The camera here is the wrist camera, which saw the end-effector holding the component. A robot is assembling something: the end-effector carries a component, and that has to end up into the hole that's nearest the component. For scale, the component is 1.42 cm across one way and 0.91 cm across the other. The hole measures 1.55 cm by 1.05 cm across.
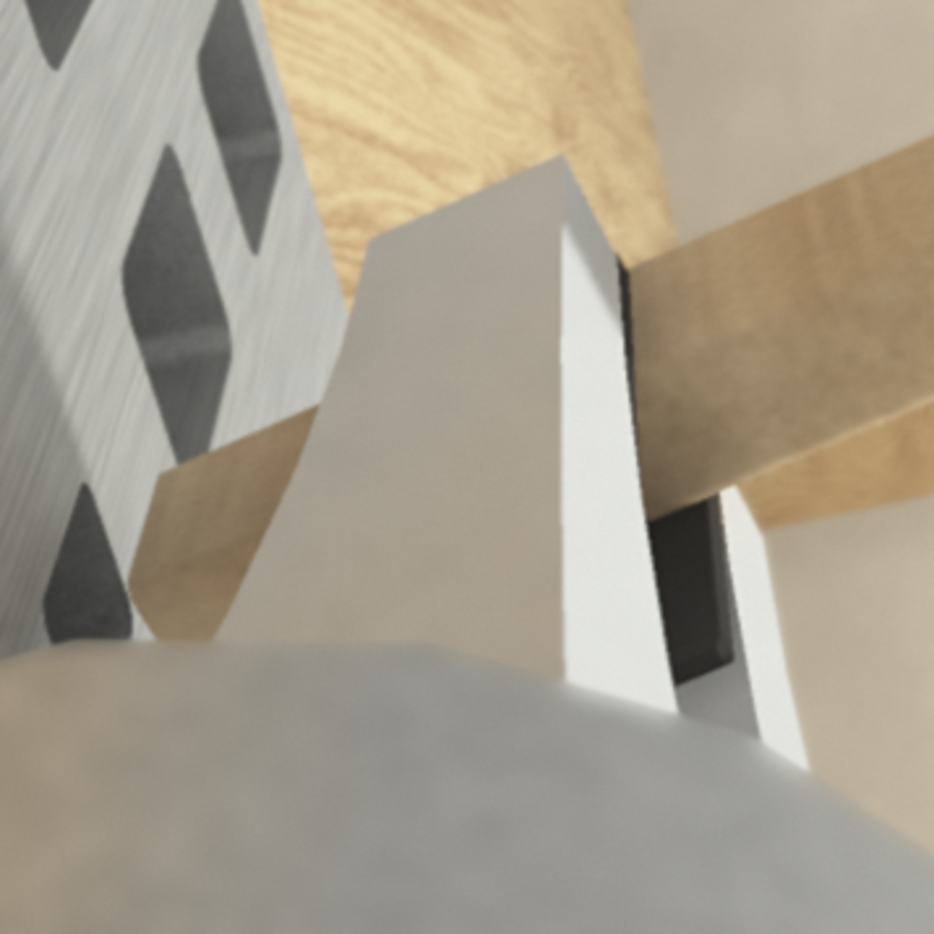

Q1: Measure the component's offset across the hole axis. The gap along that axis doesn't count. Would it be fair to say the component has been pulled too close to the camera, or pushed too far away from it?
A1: pushed
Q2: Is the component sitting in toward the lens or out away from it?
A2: out
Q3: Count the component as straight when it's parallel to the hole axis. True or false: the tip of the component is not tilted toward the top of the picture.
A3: True
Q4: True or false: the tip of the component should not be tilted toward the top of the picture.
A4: False
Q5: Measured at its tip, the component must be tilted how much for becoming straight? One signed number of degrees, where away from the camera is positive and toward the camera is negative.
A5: -6°
